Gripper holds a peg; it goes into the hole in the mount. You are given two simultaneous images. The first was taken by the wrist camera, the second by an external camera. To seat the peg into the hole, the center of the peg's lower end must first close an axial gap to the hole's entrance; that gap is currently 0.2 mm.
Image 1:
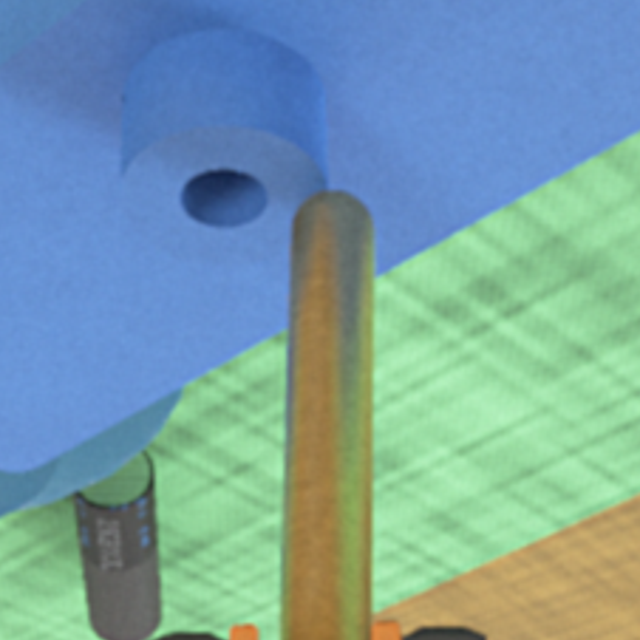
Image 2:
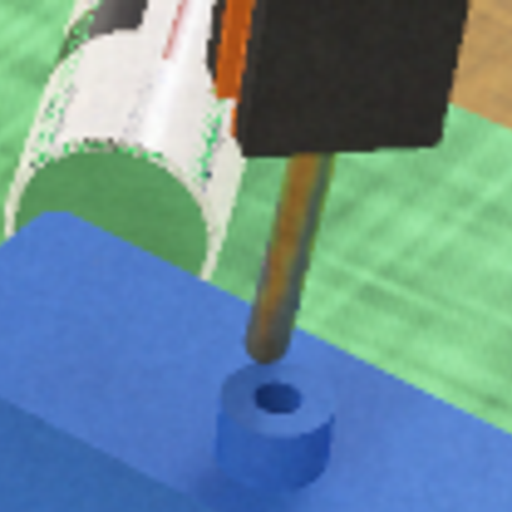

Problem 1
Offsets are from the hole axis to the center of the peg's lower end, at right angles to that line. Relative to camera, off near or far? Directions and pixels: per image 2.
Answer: Far

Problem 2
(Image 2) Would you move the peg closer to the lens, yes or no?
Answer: Yes

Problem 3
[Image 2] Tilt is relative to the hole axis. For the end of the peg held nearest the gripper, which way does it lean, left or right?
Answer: right

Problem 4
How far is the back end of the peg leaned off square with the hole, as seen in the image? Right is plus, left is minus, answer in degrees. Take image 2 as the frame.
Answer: 6°

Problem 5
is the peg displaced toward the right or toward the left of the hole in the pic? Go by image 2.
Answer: toward the left

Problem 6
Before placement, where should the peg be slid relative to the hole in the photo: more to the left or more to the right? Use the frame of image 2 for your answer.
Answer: It should be slid more to the right.
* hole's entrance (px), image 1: (224, 199)
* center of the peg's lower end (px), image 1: (333, 197)
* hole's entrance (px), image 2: (278, 398)
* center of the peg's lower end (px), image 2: (262, 358)
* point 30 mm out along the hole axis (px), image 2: (306, 159)
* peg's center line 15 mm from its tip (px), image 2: (290, 245)
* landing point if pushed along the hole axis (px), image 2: (262, 359)
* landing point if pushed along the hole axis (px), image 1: (333, 195)

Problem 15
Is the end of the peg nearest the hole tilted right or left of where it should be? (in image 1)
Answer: right
